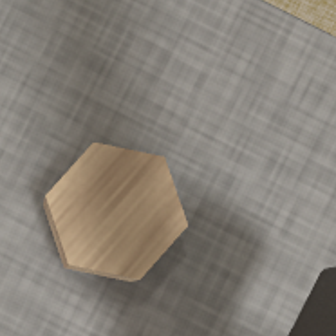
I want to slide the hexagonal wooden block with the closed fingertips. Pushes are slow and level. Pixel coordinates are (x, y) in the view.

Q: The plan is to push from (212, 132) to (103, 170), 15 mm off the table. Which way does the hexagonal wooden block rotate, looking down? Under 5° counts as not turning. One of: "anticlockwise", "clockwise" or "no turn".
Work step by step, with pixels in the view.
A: In the view, it goes mostly left.
The center of mass is at (112, 214).
The push's line passes above the center of mass.
Pushing left, above the center of mass, turns it counterclockwise.
Answer: anticlockwise
